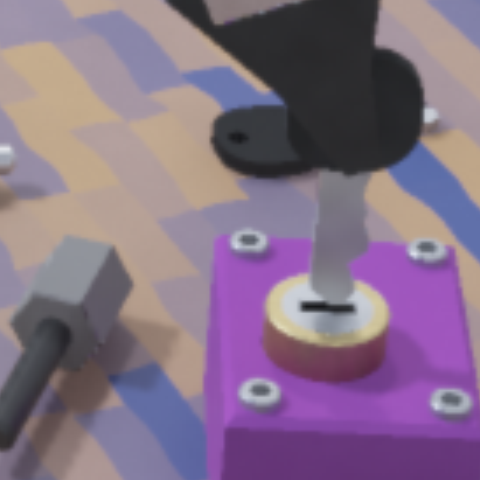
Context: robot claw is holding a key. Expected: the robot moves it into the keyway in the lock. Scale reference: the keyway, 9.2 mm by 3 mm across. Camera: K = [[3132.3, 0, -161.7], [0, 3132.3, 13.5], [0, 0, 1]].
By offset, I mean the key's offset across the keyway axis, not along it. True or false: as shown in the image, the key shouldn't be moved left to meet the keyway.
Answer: False
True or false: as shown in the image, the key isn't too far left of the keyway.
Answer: True
